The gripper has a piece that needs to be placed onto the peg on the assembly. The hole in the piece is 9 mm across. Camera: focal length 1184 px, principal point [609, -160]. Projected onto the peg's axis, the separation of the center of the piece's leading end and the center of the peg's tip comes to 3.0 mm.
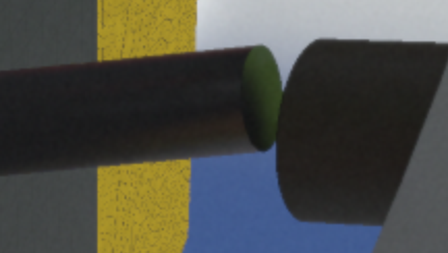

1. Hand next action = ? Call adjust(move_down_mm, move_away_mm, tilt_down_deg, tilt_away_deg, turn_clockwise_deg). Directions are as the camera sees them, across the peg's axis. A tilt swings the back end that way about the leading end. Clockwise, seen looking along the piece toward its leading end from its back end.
adjust(-2.8, -2.5, -7, 2, 0)
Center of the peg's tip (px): [262, 97]
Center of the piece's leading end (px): [311, 128]
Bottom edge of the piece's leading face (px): [304, 221]
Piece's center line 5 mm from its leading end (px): [370, 131]
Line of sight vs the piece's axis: 68 degrees
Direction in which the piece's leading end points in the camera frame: [-0.99, -0.01, 0.15]
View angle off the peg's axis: 67 degrees
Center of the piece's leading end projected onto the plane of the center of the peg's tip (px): [276, 131]
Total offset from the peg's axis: 3.7 mm
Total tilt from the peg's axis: 7 degrees
